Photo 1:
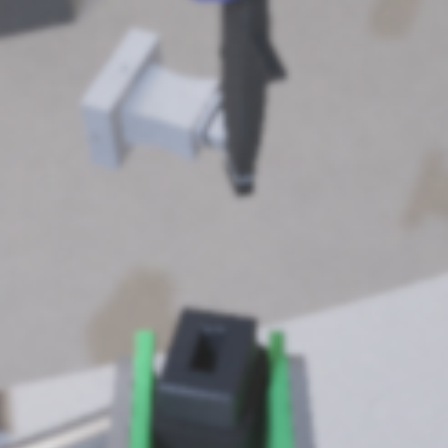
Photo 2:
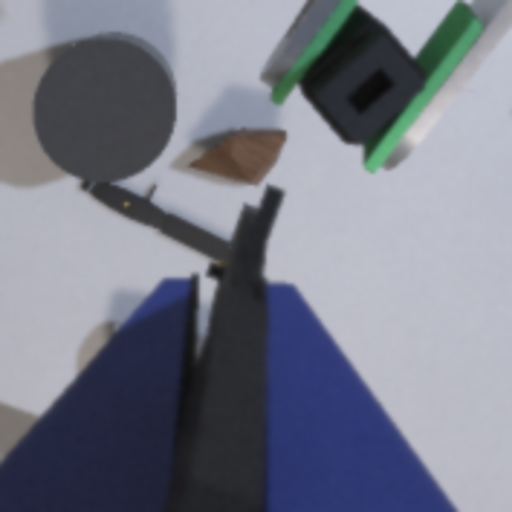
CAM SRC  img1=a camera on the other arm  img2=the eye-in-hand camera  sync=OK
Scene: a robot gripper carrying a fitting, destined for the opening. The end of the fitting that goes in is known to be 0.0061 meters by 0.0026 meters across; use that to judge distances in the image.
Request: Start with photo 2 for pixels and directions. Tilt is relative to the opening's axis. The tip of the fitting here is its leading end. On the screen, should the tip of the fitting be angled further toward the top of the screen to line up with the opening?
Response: Yes
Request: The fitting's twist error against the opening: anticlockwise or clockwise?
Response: The twist error is anticlockwise.
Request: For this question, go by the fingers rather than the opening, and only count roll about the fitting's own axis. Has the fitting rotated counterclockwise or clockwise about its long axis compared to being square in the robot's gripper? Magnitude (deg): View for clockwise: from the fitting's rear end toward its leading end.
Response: clockwise, 17°
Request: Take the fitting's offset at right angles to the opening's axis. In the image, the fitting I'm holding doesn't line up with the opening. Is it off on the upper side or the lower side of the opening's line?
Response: lower
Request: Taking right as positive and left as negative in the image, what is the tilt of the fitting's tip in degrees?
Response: 2°
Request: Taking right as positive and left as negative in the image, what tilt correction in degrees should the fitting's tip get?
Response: -2°
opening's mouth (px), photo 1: (207, 350)
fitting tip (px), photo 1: (238, 185)
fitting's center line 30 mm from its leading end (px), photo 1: (245, 8)
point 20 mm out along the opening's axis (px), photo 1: (201, 242)
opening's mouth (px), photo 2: (369, 91)
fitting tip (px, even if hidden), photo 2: (245, 224)
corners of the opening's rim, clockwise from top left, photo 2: (344, 98), (380, 67), (395, 84), (359, 115)
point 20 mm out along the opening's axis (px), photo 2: (390, 120)
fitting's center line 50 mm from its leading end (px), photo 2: (224, 383)
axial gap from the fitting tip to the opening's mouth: 4.7 mm
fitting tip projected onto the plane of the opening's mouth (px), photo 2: (245, 214)
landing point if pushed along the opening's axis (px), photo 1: (239, 209)
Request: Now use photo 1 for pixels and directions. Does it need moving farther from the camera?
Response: No.
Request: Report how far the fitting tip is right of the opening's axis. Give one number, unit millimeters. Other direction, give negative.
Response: 4.8
